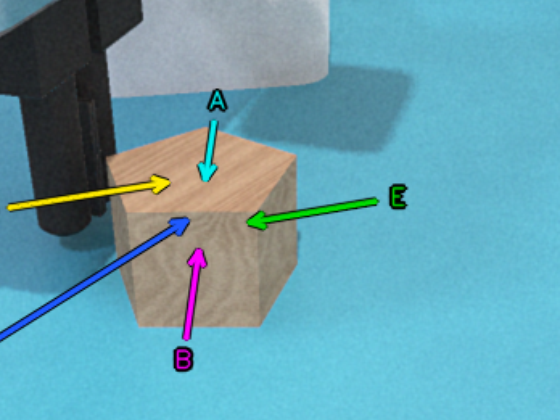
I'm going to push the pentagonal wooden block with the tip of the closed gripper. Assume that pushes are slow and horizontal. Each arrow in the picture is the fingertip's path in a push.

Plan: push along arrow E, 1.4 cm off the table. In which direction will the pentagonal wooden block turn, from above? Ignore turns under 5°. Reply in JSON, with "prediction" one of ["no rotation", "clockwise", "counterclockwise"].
{"prediction": "no rotation"}
